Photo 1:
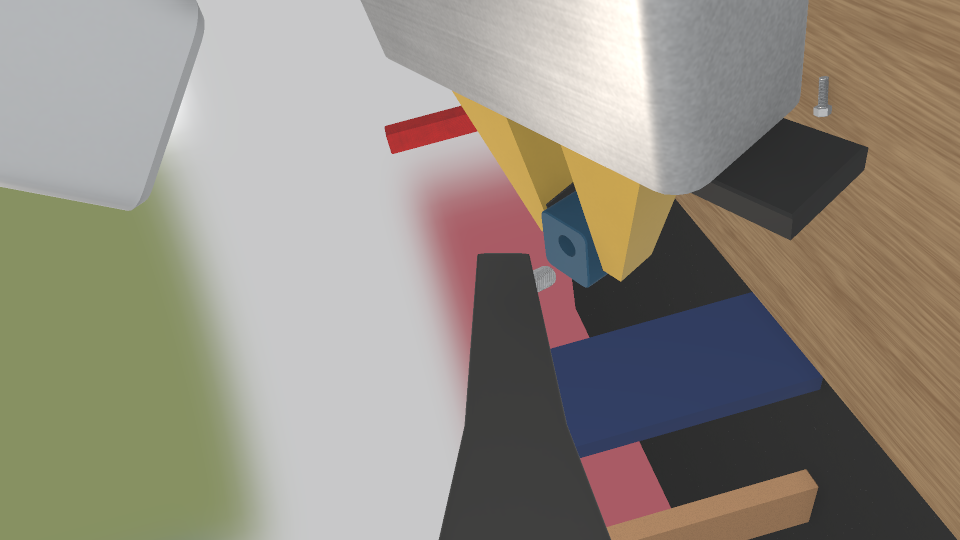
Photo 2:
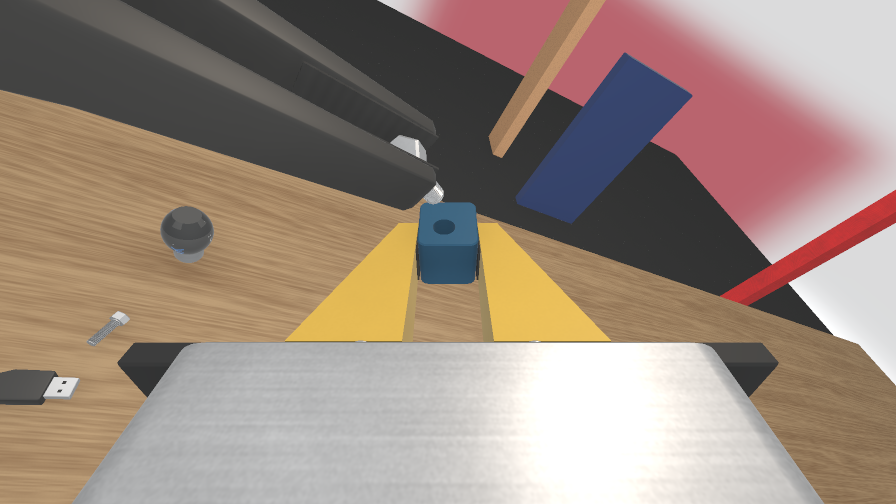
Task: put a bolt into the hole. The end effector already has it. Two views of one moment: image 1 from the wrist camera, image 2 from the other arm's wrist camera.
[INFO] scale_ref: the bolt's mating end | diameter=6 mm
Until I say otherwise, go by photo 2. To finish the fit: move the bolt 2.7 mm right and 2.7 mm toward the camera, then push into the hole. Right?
No. Swing the bolt's back end 18° right and 28° away from the camera, pivoting on its tip. Then make that move, and push it straight in.
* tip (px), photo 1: (546, 275)
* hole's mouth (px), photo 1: (566, 245)
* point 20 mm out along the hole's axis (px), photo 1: (512, 282)
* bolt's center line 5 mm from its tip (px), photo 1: (538, 280)
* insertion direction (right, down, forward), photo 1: [0.79, -0.50, 0.36]
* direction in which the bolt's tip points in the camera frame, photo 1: [0.56, -0.23, 0.80]
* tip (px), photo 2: (434, 195)
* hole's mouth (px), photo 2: (444, 226)
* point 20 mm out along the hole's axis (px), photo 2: (443, 172)
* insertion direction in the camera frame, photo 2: [0.00, 0.69, 0.73]
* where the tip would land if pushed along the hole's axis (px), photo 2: (435, 221)
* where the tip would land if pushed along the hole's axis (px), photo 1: (574, 257)
